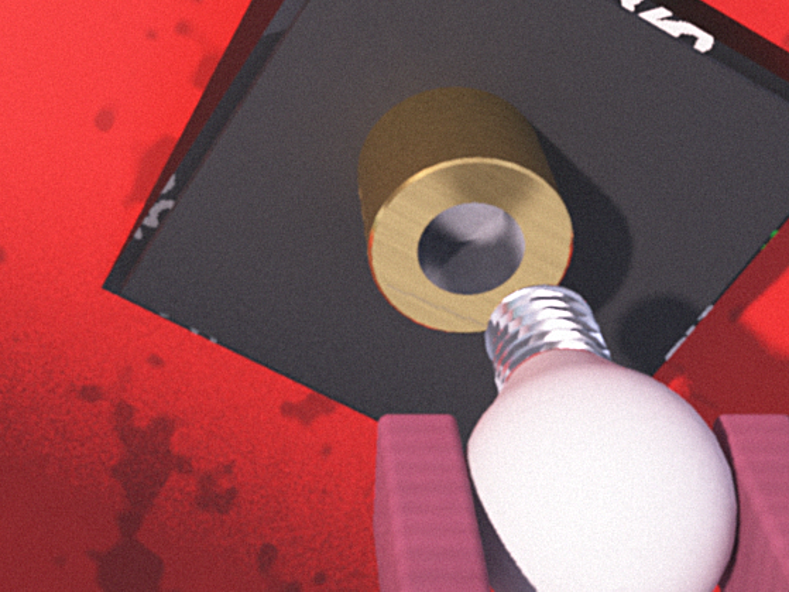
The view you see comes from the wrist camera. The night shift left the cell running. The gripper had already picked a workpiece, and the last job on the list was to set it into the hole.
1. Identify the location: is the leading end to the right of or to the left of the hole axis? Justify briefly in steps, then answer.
Leading end at [539, 328], hole at [470, 249]
Gap along the axis ≈ 16.2 mm
Pushed straight in, it lands at [514, 248]
Its miss has a component of 41.9 px right
Scale that way ≈ 8.63 px/mm
Offset = 41.9 / 8.63 = 4.9 mm
Answer: Right
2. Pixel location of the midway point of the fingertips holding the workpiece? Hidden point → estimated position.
[577, 472]
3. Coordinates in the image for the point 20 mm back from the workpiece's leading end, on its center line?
[578, 452]
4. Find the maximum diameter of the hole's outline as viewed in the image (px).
108
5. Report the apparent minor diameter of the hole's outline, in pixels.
91
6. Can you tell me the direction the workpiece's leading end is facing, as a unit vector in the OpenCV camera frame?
[0.00, -0.42, 0.91]
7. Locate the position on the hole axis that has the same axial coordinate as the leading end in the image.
[492, 330]
